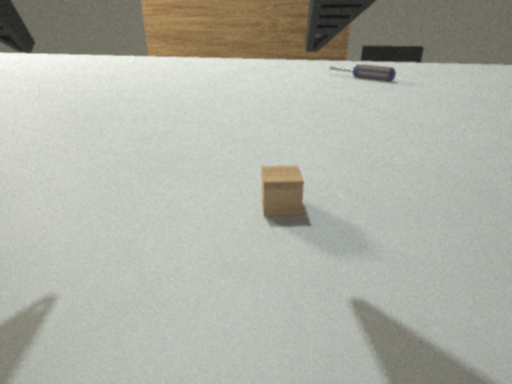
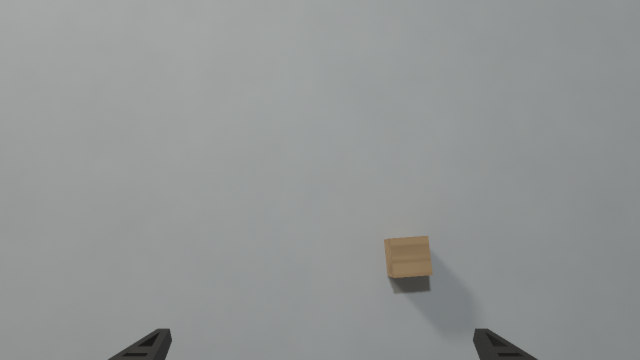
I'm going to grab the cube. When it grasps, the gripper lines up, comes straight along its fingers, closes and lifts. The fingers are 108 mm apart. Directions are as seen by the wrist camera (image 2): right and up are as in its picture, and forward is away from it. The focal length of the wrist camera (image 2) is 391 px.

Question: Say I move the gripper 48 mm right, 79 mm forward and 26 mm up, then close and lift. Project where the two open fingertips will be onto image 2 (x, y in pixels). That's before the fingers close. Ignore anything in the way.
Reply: [311, 231] and [504, 231]

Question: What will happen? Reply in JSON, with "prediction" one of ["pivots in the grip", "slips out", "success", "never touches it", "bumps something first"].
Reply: {"prediction": "success"}

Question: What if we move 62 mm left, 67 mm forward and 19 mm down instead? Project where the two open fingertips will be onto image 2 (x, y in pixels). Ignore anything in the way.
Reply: [102, 320] and [306, 320]

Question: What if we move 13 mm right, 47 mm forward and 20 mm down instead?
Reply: [235, 337] and [461, 336]
